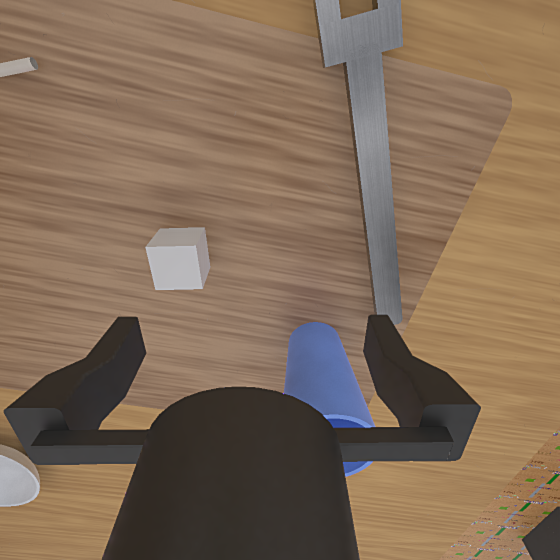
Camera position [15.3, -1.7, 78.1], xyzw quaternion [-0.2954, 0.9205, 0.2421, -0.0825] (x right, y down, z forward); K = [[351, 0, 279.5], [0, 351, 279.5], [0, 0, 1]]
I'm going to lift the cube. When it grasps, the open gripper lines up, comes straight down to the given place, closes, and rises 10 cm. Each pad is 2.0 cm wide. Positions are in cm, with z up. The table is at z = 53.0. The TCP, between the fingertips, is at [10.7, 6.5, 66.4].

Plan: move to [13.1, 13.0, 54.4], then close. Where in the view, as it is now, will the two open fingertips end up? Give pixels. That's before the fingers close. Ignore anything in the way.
[128, 277] and [250, 276]

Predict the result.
It's held firmly, and lifts cleanly.

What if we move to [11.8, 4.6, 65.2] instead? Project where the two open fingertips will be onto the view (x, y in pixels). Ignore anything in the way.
[146, 276] and [371, 275]

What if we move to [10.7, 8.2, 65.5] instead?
[131, 347] and [335, 346]

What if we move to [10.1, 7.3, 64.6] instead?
[159, 328] and [355, 327]

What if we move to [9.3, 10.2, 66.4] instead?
[136, 399] and [334, 398]
